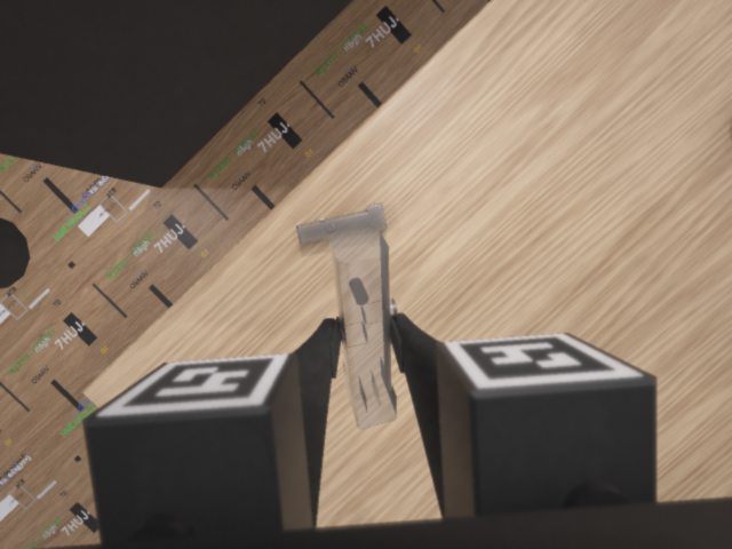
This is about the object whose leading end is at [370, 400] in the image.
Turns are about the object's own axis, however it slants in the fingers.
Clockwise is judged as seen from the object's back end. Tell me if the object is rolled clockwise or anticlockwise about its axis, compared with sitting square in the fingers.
Anticlockwise

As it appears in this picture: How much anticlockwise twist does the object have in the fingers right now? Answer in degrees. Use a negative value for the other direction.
+13

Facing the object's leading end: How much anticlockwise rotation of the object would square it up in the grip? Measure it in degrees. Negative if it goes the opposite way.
+13

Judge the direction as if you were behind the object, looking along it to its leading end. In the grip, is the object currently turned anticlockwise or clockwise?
Anticlockwise
